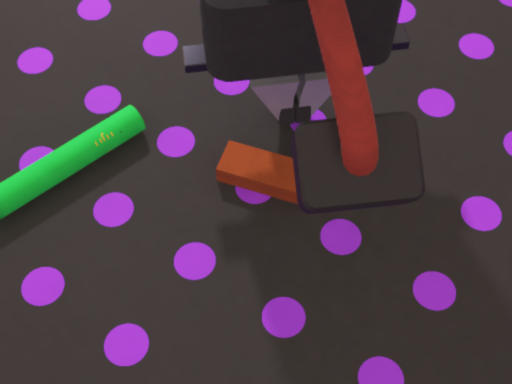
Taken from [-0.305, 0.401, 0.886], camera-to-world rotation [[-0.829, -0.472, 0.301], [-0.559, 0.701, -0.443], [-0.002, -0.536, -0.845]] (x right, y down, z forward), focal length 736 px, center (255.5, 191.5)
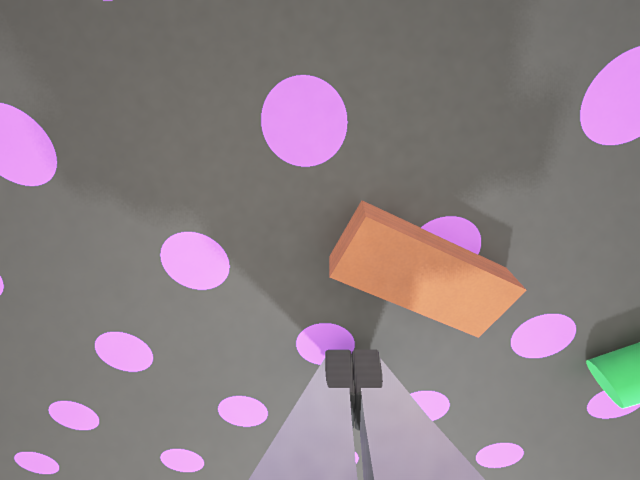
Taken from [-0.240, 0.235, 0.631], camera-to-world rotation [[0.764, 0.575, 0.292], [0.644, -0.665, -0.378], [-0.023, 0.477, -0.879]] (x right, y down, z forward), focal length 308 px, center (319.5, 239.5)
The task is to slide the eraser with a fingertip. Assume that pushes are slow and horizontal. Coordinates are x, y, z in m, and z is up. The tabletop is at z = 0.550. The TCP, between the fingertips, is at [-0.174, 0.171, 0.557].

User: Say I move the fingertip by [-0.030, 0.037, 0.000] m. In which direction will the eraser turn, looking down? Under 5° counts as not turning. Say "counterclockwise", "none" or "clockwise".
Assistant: clockwise
